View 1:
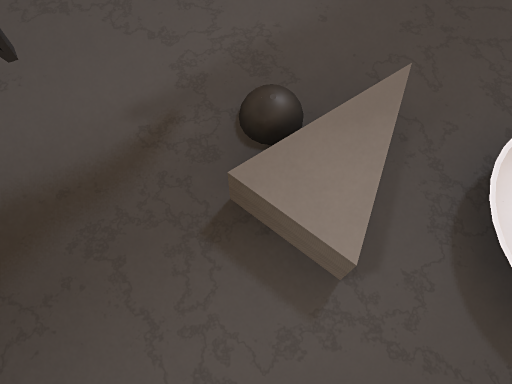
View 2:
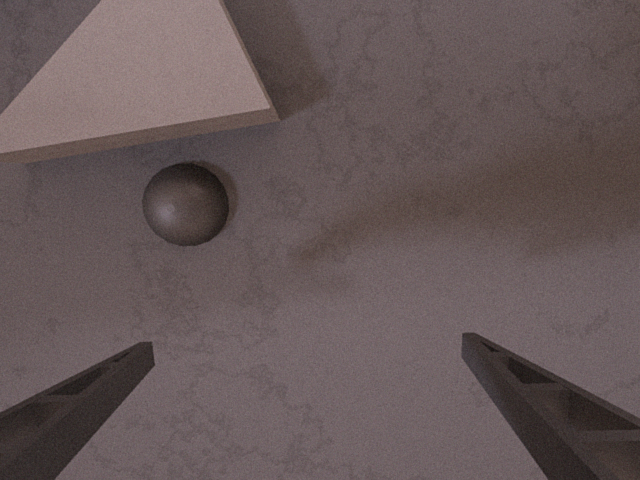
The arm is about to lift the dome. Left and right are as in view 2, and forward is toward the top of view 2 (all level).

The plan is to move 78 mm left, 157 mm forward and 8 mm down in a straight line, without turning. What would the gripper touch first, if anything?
Nothing
